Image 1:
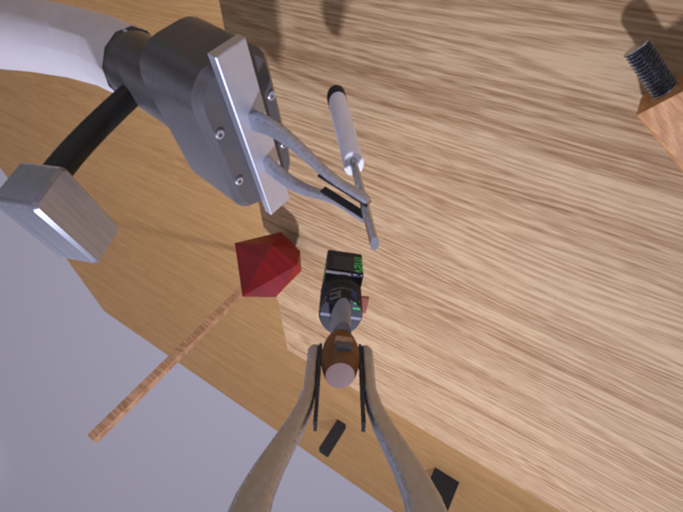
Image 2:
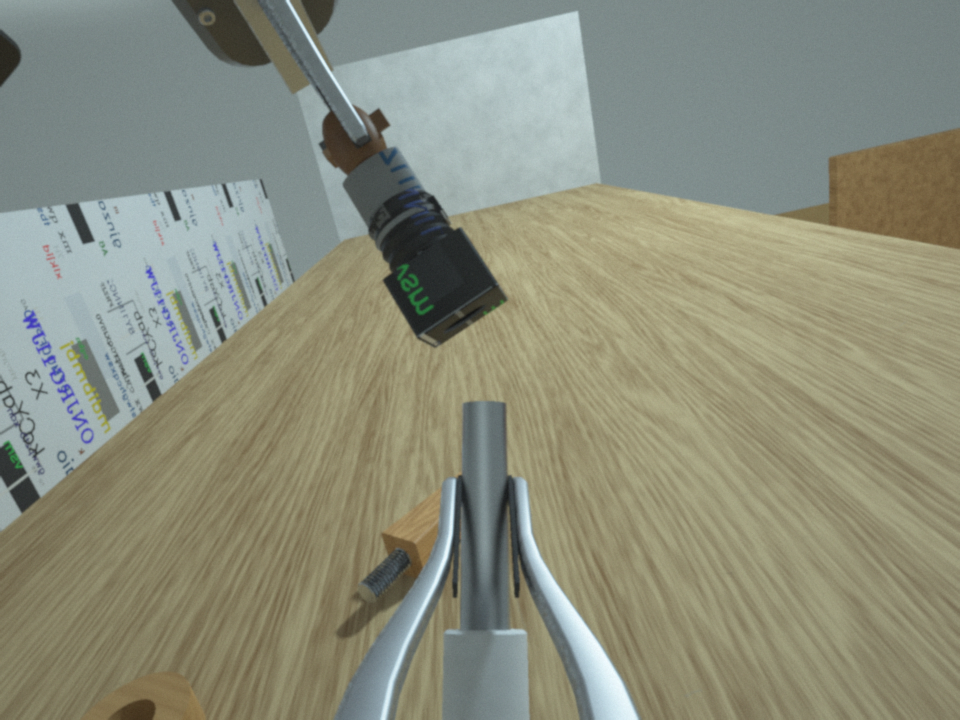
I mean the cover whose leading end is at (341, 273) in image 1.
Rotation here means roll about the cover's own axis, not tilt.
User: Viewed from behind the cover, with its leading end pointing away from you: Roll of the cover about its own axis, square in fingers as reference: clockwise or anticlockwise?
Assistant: Clockwise
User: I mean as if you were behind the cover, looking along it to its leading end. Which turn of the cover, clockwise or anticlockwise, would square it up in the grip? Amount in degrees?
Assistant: Anticlockwise, 8°
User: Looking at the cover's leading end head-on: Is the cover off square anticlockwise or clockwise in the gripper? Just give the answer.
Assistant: Anticlockwise
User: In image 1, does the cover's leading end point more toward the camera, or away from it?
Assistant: Away
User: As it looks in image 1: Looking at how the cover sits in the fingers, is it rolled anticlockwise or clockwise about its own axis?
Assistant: Clockwise
